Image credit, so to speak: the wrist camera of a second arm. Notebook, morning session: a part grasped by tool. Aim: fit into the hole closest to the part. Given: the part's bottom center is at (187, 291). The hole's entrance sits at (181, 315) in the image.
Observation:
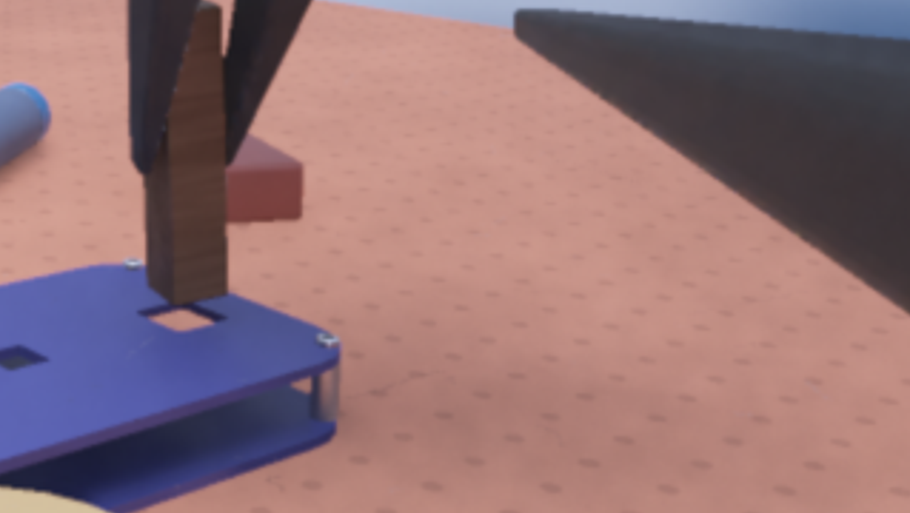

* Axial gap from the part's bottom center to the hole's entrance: 5 mm
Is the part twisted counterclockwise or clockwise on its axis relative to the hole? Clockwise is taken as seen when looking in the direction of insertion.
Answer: Clockwise
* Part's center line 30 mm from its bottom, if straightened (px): (195, 124)
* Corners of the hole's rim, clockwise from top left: (132, 311), (183, 299), (231, 318), (179, 331)
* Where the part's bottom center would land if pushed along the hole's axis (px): (186, 317)
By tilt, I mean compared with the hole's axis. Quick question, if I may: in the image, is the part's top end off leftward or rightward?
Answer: It is off 4° leftward.
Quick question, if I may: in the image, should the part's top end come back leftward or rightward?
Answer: It should come back 4° rightward.
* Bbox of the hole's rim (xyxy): [132, 299, 231, 331]
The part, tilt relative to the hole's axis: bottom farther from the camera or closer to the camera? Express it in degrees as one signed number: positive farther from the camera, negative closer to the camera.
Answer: +4
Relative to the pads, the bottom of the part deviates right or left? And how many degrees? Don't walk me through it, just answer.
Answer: Right, 6°
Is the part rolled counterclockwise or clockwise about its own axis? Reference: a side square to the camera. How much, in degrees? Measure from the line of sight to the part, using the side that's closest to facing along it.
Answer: Counterclockwise, 26°
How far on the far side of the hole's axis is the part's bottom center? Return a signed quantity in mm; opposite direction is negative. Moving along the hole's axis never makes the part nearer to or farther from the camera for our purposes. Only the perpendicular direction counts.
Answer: -1
